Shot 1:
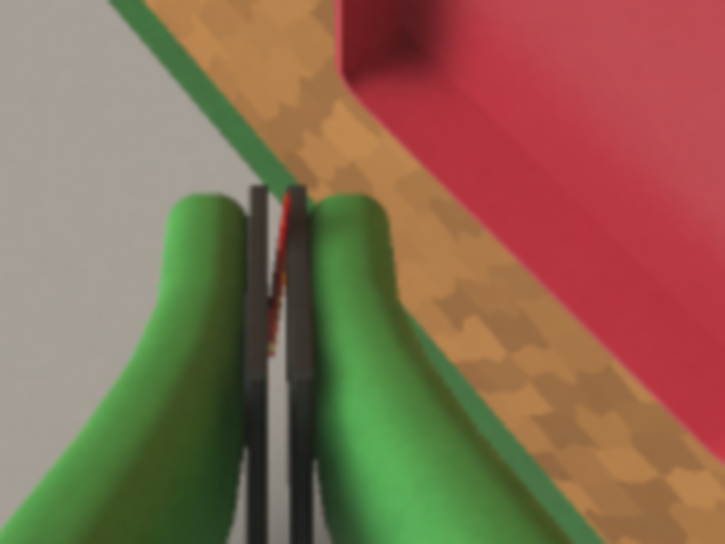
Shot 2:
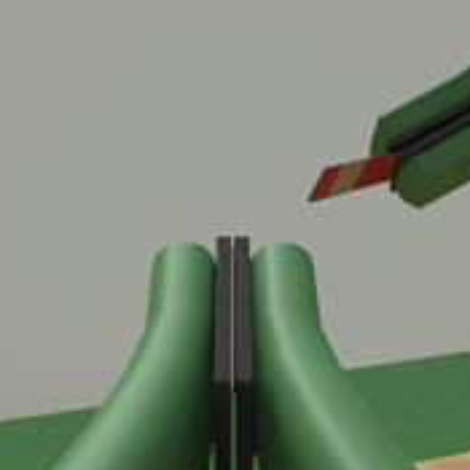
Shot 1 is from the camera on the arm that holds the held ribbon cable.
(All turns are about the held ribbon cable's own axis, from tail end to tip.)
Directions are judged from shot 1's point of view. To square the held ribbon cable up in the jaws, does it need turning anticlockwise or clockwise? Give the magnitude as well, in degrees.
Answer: anticlockwise, 8°
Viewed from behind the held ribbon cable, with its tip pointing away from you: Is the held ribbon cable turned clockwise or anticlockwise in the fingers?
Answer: clockwise
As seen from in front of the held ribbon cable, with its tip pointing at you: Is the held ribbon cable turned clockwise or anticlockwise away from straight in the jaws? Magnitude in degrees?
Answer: anticlockwise, 8°
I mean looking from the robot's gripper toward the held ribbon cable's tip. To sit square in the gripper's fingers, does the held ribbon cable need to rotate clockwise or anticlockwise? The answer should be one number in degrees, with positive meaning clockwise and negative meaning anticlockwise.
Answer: -8
